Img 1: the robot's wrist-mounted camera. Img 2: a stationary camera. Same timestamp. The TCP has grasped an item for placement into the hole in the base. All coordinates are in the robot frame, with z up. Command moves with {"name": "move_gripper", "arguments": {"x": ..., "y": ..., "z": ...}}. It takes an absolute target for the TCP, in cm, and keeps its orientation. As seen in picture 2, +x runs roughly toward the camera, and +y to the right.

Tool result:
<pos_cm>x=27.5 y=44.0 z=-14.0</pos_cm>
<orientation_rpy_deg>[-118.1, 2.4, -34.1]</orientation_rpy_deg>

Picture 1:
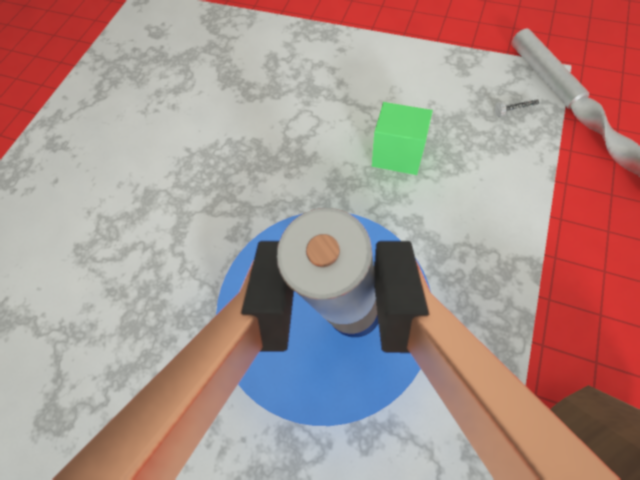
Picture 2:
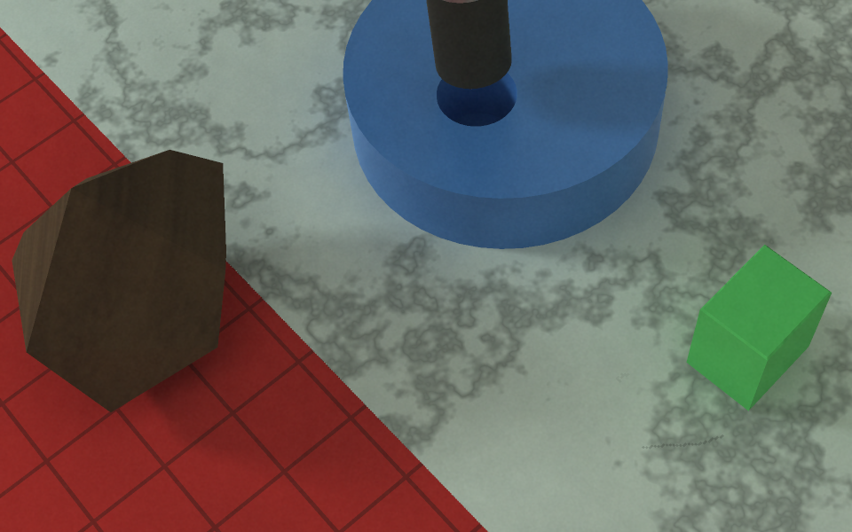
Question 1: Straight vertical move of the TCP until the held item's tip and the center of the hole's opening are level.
{"name": "move_gripper", "arguments": {"x": 27.5, "y": 44.0, "z": -15.0}}
